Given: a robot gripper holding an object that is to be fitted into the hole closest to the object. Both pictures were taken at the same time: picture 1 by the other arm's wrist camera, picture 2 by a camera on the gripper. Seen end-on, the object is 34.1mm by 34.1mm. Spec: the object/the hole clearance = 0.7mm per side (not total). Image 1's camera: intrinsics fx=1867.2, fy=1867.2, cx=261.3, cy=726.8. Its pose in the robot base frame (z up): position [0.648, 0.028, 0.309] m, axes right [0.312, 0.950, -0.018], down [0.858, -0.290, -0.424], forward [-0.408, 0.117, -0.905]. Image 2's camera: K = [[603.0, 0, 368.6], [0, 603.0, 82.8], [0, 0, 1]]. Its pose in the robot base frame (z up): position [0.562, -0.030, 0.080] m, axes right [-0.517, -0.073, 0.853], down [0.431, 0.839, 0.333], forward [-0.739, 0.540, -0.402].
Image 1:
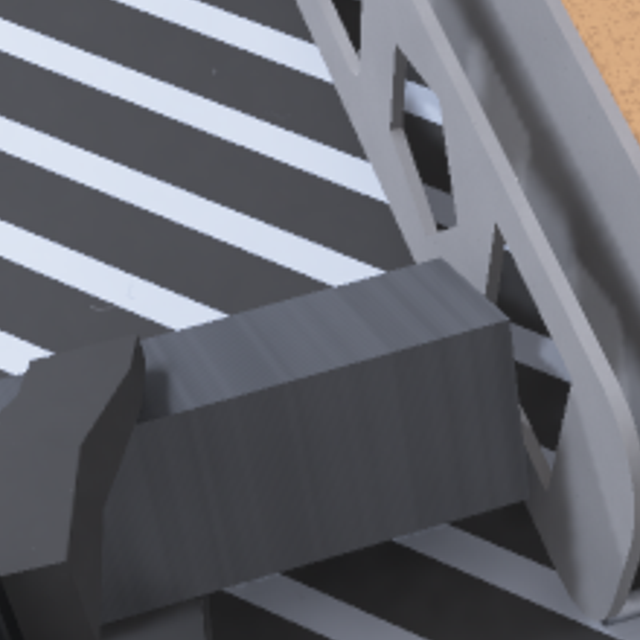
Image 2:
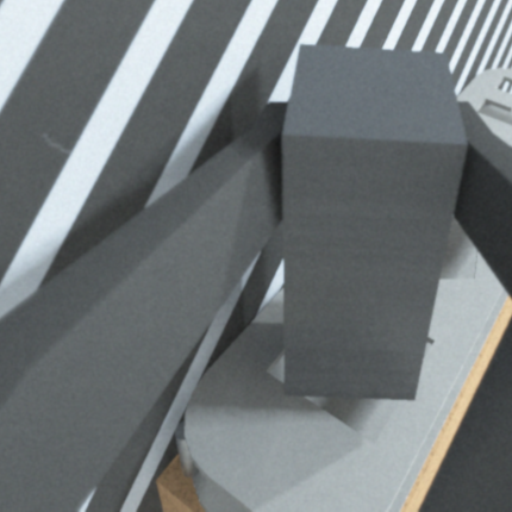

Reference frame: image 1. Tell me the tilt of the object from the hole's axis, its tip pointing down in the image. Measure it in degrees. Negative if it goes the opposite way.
0
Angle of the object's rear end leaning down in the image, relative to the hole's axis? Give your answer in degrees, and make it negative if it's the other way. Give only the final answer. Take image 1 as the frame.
0
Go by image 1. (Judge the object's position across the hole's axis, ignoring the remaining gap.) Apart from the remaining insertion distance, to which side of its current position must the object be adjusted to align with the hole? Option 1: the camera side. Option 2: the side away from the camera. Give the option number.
1
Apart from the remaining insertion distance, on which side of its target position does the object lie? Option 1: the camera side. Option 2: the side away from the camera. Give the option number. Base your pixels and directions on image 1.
2
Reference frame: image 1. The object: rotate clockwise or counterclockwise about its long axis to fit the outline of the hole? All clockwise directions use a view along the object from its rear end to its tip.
Clockwise
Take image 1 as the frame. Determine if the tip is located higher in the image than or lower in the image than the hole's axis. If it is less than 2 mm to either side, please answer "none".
none
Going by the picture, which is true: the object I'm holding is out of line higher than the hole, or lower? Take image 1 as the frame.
lower
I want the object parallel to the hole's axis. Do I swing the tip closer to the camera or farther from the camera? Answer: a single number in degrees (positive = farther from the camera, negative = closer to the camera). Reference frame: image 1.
0
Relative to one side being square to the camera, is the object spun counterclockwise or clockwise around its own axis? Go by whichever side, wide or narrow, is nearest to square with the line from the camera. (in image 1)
Clockwise
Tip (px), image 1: [485, 376]
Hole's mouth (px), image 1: [521, 360]
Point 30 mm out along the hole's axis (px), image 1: [364, 405]
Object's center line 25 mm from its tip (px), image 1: [353, 413]
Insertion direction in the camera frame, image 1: [0.95, -0.29, 0.12]
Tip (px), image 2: [351, 339]
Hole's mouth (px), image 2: [353, 355]
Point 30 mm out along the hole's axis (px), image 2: [360, 287]
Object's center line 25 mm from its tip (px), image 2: [356, 281]
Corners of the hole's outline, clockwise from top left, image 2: [336, 285], [434, 340], [374, 443], [266, 371]
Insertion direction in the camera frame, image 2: [-0.07, 0.84, 0.54]
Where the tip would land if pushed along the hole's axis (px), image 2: [349, 354]
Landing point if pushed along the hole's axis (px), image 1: [521, 365]
